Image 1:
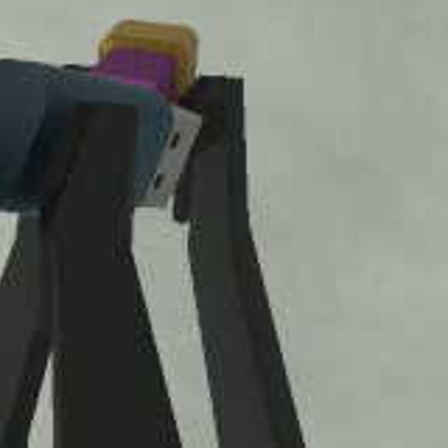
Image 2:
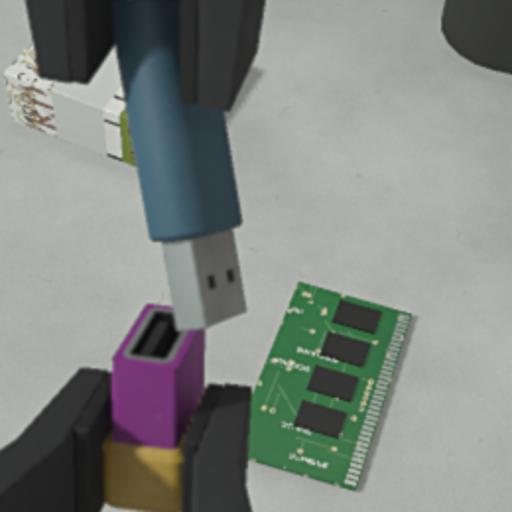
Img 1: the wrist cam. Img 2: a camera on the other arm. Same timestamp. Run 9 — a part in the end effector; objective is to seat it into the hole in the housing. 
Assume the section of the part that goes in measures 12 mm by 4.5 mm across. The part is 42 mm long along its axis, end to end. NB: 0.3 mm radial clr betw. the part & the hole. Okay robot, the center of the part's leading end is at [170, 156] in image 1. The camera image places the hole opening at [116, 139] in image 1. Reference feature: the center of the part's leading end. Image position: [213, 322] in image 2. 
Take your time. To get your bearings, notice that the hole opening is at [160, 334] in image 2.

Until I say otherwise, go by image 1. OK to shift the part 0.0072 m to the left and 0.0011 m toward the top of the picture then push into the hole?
No. Swing the part's tail end 13 degrees to the right and 20 degrees toward the bottom of the picture, pivoting on its leading end. Twist it 13 degrees anticlockwise, as seen from its tail end. Then make that move, and slide it straight in.

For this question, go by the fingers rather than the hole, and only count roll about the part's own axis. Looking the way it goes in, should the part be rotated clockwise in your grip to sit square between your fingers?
No

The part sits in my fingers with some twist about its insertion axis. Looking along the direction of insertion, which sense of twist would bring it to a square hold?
Counterclockwise

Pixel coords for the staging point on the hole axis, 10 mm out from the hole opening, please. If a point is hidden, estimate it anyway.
[98, 164]

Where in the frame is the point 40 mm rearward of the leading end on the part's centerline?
[5, 134]

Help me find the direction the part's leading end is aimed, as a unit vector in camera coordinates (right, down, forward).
[0.24, 0.13, 0.96]

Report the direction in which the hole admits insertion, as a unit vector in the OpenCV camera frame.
[0.01, -0.23, 0.97]

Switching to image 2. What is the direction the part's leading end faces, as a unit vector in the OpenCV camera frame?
[0.14, 0.98, 0.15]

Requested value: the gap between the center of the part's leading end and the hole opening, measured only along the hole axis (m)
0.0032 m

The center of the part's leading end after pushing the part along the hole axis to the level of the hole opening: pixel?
[213, 342]

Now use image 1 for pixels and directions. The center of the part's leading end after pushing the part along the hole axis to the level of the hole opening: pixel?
[174, 148]

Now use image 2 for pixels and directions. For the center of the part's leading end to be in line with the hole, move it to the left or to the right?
Left

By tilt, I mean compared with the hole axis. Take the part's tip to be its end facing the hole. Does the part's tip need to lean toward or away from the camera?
It needs to lean away from the camera.

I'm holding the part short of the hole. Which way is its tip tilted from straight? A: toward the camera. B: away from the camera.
A
